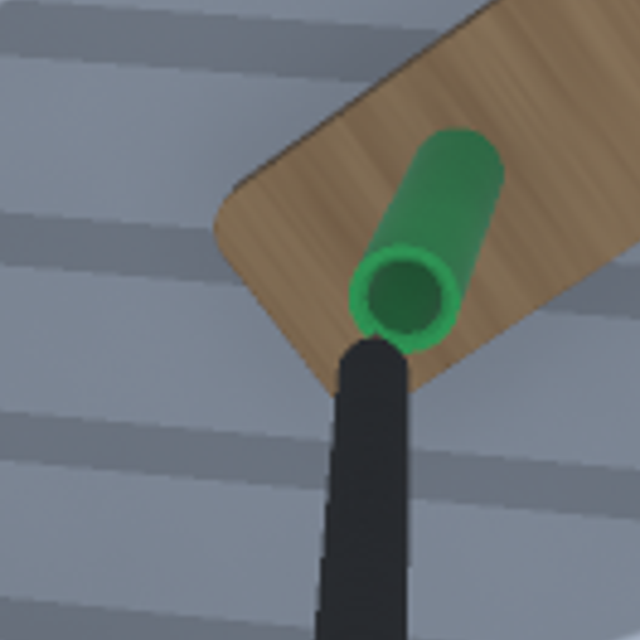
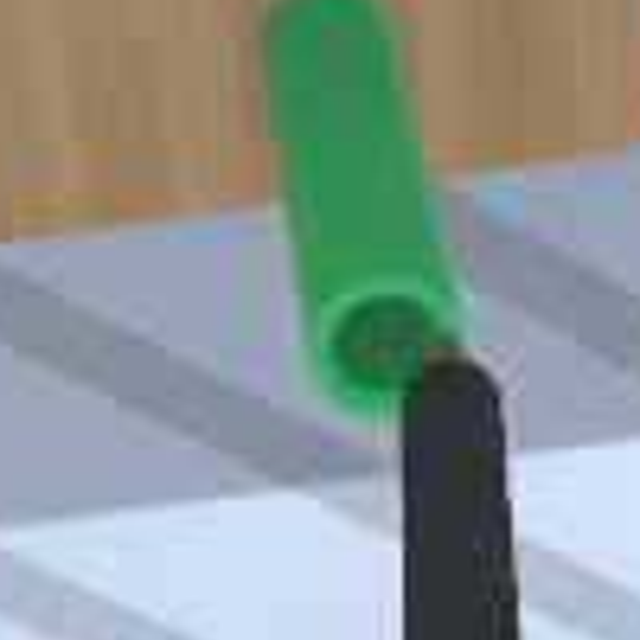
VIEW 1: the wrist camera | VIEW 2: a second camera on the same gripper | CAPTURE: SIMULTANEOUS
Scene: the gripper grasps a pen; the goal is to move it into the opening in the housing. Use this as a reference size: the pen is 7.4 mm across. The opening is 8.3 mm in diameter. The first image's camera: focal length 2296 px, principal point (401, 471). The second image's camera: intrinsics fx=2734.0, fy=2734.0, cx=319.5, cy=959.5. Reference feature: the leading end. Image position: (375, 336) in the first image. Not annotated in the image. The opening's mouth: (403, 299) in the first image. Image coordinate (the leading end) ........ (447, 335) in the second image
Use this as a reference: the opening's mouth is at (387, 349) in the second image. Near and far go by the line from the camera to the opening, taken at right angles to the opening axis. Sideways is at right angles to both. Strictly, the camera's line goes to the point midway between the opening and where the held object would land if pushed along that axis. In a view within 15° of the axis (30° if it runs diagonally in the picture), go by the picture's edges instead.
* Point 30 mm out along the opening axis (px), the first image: (364, 392)
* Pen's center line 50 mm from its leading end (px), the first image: (366, 518)
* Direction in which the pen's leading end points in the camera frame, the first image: [0.00, -0.38, 0.93]
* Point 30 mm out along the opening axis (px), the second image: (432, 570)
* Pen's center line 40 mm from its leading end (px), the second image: (460, 607)
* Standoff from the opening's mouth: 1 mm
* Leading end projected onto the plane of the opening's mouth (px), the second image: (445, 326)
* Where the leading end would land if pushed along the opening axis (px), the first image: (377, 331)
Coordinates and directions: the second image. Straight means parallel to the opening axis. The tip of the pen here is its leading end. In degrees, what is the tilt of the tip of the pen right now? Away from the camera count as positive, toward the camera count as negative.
+5°
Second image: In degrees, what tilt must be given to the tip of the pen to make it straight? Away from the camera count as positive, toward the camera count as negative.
-5°
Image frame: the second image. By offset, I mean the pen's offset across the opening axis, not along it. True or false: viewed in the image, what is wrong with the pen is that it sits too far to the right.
True
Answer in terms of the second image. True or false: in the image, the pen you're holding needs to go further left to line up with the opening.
True
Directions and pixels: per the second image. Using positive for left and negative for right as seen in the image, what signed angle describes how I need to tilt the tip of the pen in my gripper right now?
5°
